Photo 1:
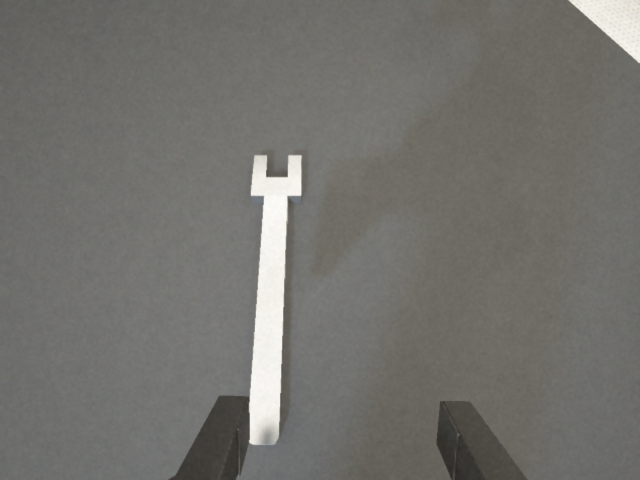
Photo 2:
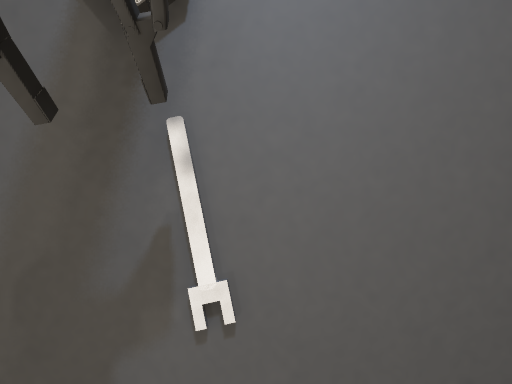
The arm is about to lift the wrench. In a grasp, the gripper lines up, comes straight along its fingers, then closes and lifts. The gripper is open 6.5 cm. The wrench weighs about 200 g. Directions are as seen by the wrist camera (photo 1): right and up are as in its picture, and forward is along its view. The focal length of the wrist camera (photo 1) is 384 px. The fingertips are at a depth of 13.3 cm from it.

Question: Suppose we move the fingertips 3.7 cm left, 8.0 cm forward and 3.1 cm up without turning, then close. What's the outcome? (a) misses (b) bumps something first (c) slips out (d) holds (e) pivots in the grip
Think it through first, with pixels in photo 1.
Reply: Open fingertips: (210, 294) and (327, 296)
Their height above the table: 0.9 cm
Way in: clear.
The fingers overlap it by 0.6 cm from their tips.
Width at the pads: 1.4 cm
Once gripped, the pads press on it head-on.
Weight: about 200 g
Center of mass: (273, 262)
The pads can hold that.
Answer: d

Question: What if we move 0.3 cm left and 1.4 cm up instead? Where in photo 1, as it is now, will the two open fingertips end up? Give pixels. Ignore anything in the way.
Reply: (240, 376) and (428, 381)

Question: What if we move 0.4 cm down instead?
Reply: (249, 429) and (438, 433)
